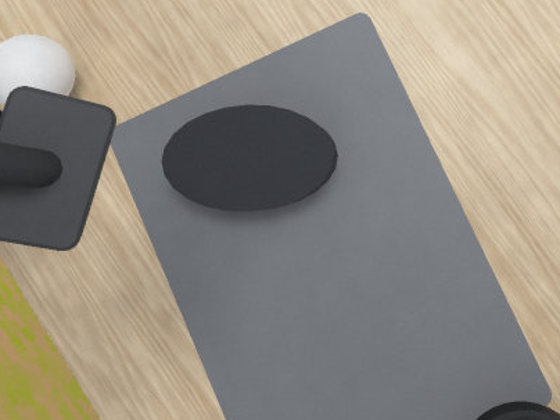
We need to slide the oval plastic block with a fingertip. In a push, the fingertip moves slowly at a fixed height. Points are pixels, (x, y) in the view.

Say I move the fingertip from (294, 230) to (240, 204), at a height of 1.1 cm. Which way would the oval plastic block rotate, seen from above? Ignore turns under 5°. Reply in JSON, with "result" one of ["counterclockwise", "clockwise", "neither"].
{"result": "clockwise"}
